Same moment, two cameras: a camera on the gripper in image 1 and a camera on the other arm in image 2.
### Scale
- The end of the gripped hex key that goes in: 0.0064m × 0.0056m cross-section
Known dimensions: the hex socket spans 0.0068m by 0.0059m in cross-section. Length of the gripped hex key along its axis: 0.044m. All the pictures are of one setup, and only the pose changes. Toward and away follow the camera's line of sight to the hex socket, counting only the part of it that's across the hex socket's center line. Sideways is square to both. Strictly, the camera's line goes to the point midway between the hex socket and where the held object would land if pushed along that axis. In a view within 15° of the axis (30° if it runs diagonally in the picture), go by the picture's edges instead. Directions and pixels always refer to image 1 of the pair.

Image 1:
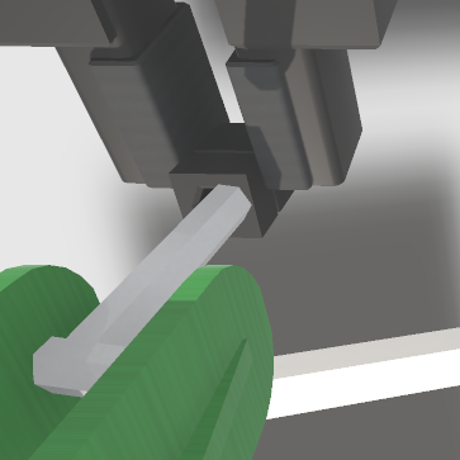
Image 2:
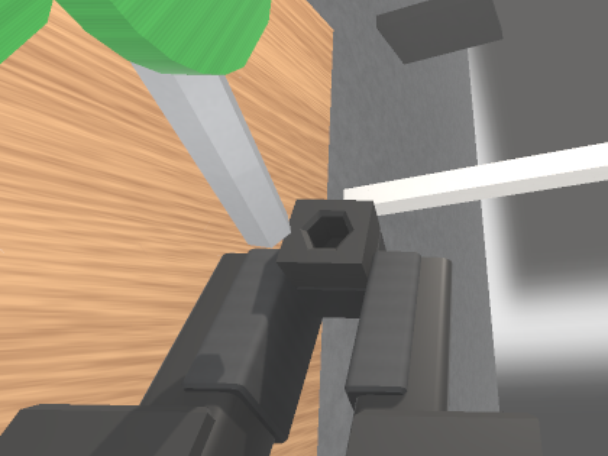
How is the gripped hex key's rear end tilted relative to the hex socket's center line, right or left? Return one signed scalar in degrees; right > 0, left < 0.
-2

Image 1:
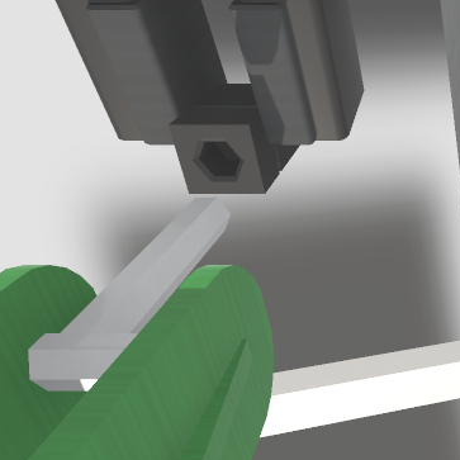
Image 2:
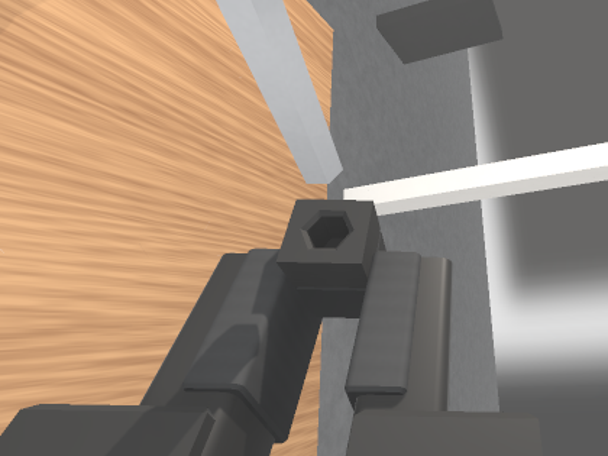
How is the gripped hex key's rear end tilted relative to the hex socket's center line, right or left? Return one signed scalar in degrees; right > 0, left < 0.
-1

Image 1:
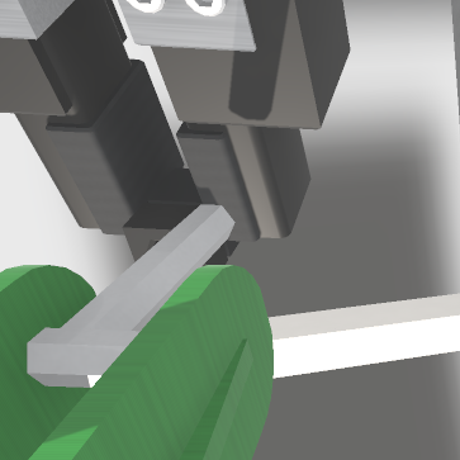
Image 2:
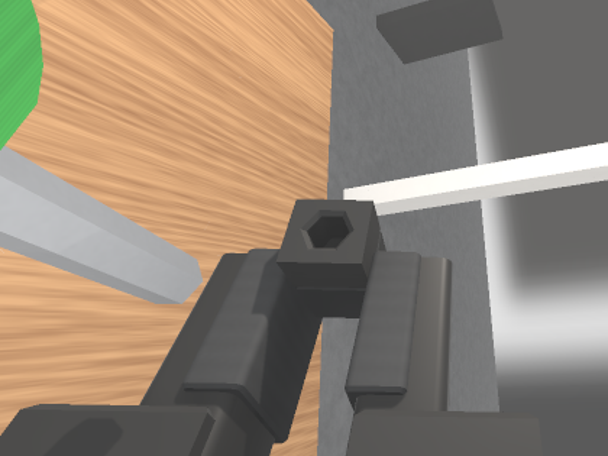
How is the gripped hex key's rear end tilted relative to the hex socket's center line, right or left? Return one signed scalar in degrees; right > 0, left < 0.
-5
